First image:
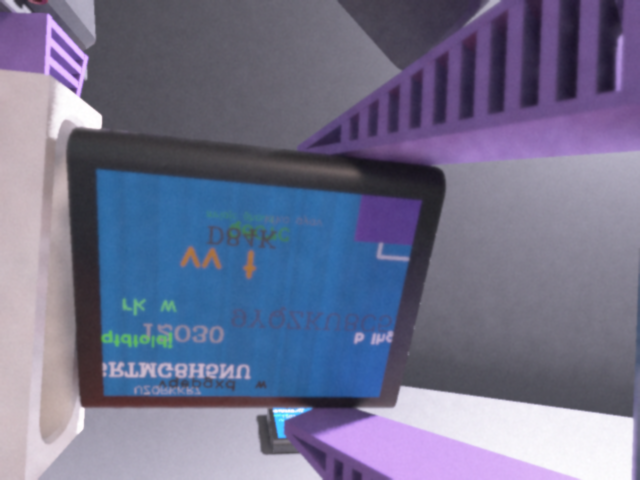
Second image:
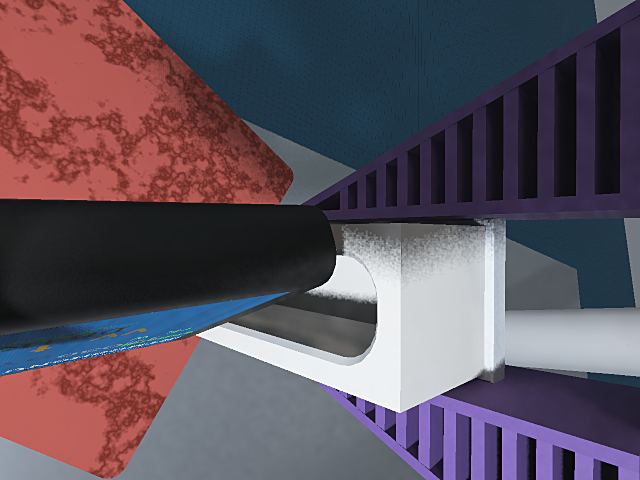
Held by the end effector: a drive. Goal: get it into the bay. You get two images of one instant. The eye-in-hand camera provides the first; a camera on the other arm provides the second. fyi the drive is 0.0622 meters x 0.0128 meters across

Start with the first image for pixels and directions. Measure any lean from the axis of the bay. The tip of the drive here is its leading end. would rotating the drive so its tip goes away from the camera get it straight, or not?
yes

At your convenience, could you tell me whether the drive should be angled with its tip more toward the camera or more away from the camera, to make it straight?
Away

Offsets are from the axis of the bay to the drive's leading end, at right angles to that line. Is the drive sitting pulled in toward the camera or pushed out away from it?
Pulled in toward the camera, 1 mm.
